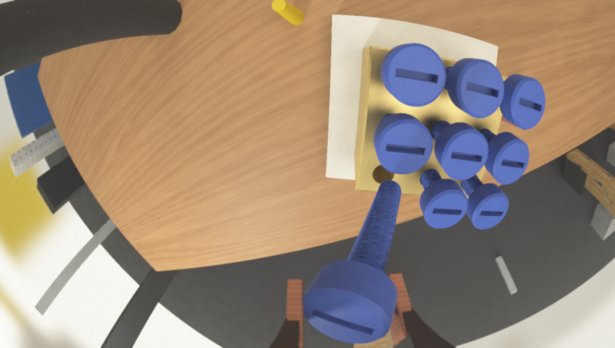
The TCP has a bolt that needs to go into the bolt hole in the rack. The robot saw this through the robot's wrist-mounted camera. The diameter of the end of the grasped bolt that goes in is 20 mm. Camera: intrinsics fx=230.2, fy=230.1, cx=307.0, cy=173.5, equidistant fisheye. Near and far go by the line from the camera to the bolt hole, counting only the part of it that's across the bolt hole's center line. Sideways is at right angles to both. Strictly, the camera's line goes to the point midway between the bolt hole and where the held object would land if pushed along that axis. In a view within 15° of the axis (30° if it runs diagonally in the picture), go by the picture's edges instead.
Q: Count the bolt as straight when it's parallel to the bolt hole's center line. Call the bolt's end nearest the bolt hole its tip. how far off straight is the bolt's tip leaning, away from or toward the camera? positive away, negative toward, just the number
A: +12°
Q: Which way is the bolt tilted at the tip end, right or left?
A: Right
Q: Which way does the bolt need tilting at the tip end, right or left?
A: Left
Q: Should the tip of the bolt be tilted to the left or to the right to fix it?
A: The tip should be tilted to the left.
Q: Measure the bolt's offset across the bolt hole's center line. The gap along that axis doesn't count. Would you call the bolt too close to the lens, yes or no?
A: No
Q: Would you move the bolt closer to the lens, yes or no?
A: Yes
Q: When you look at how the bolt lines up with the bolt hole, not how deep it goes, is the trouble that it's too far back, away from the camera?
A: Yes
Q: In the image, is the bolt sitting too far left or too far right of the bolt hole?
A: Right
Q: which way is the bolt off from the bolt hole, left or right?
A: right
